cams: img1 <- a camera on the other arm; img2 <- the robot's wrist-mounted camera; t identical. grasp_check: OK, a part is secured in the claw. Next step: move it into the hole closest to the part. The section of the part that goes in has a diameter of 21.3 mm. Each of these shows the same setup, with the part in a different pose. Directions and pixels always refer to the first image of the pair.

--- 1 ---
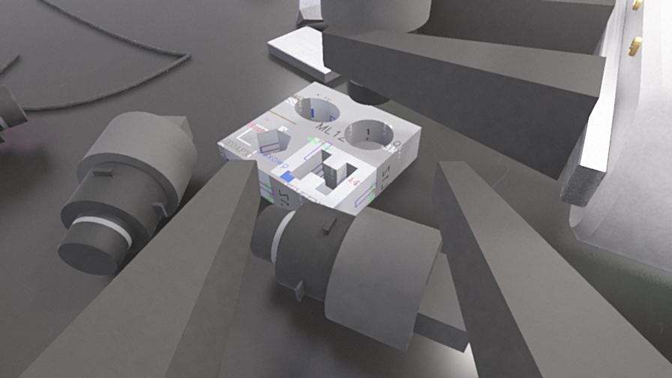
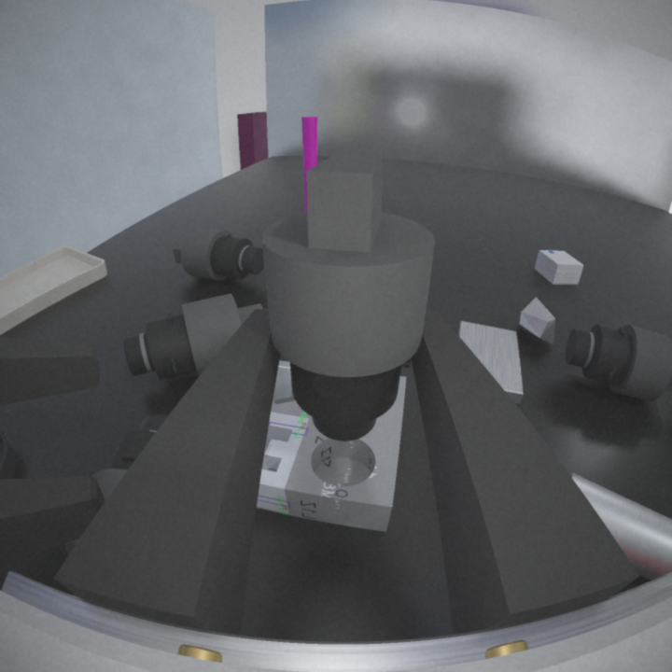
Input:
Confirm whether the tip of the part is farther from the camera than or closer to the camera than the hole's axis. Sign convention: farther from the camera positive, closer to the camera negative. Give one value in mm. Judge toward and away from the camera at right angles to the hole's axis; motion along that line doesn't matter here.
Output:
0.0
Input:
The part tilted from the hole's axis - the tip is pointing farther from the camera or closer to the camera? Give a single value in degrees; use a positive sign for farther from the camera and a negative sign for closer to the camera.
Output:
0
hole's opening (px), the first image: x=368, y=134
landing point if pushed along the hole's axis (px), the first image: x=368, y=134
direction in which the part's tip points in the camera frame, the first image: [0.02, 0.70, 0.71]
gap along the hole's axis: 23.1 mm

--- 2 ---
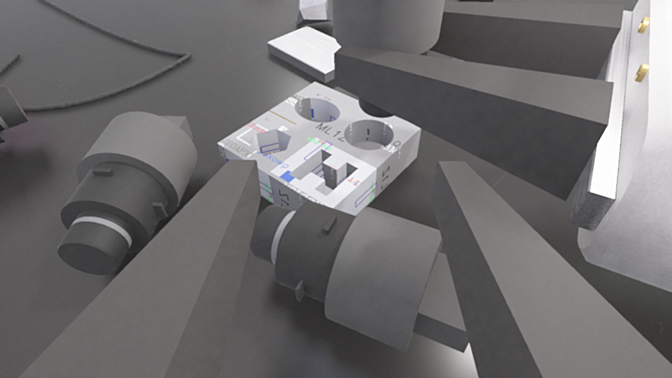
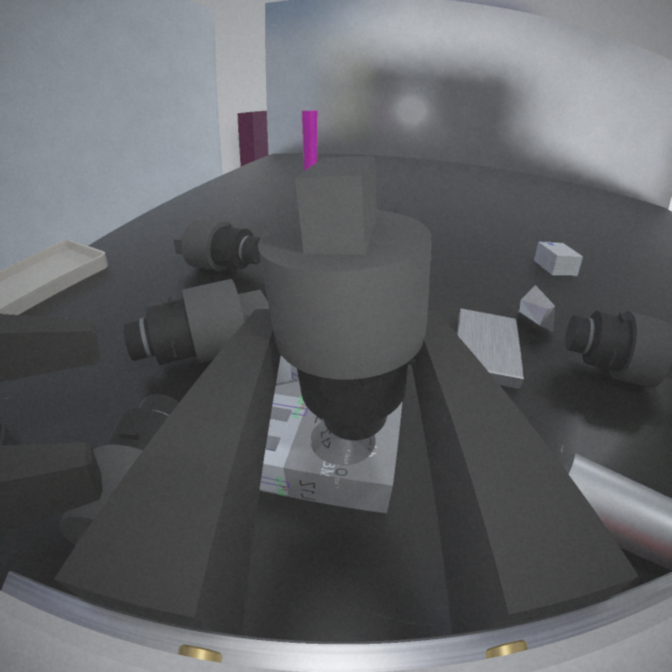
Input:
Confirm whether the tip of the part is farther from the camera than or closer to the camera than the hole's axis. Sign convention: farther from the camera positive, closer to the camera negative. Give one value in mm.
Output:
1.9
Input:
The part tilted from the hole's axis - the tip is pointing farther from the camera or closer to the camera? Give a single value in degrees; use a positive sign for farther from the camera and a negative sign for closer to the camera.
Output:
4
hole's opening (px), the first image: x=368, y=134
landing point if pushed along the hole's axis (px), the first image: x=379, y=132
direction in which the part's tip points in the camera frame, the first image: [0.04, 0.65, 0.76]
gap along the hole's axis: 16.3 mm

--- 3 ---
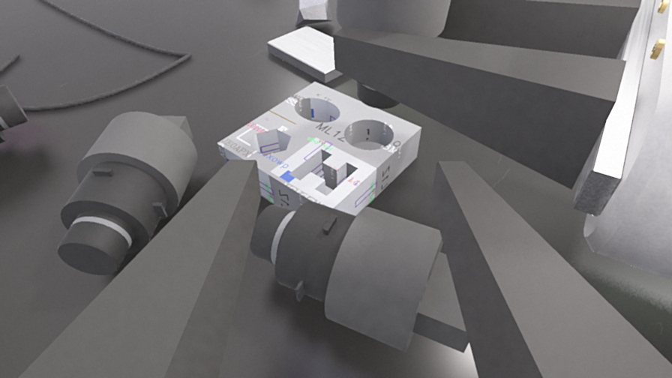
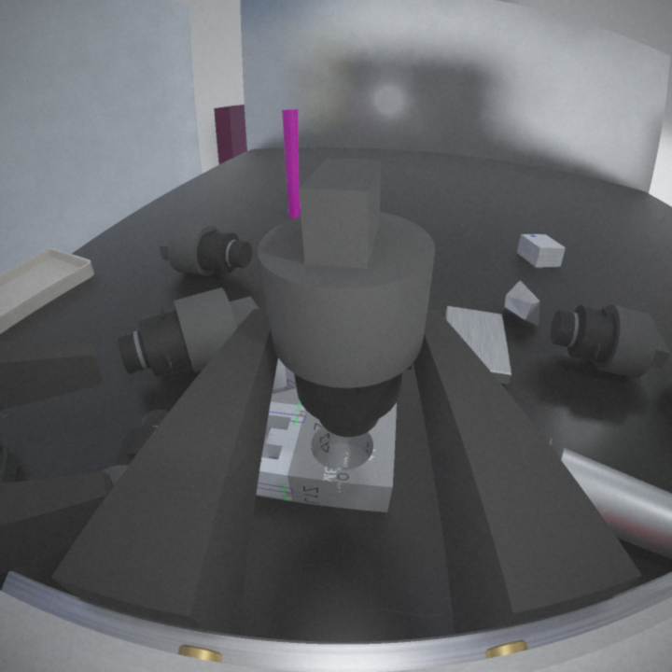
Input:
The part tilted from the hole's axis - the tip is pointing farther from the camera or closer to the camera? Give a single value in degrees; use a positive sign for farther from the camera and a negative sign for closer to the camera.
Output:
3
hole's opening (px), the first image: x=368, y=134
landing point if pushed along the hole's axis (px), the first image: x=377, y=134
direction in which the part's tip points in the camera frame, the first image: [-0.03, 0.66, 0.75]
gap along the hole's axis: 22.0 mm
